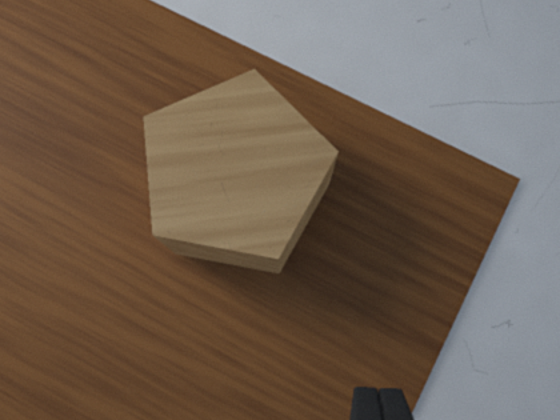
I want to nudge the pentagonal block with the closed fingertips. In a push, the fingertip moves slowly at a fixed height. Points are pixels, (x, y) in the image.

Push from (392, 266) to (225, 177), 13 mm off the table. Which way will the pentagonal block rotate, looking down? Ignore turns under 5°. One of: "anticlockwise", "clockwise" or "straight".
straight
